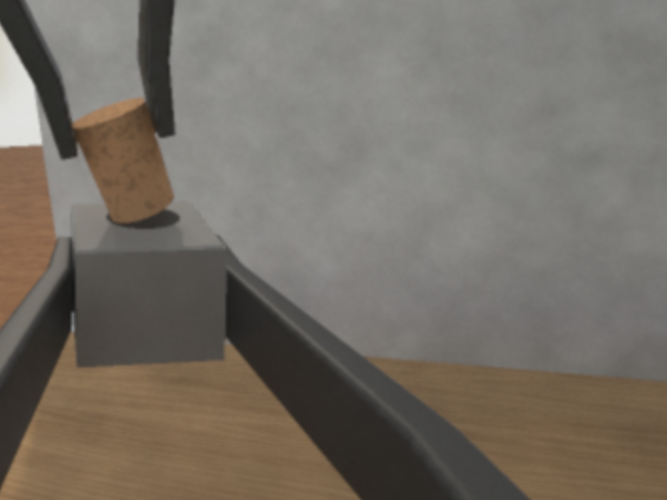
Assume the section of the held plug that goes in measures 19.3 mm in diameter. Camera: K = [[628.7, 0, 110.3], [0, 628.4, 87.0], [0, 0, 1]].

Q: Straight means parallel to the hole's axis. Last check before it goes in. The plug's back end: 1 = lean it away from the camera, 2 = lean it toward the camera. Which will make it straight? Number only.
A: 1

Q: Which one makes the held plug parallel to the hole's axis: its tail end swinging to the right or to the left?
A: Right

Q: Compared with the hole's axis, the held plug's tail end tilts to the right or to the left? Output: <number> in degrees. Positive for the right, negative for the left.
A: -20

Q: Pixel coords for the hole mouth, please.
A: (143, 217)

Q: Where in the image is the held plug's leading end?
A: (142, 206)

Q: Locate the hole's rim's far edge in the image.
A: (143, 206)

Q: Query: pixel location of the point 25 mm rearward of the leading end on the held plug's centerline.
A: (110, 120)

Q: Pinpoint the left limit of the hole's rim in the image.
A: (106, 216)

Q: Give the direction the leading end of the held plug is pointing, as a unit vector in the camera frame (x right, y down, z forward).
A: [0.34, 0.93, 0.14]

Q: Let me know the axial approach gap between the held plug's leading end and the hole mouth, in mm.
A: 3.6 mm

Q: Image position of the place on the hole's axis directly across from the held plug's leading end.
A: (143, 204)

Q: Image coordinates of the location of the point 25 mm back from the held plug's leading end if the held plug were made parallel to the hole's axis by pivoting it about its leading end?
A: (143, 113)
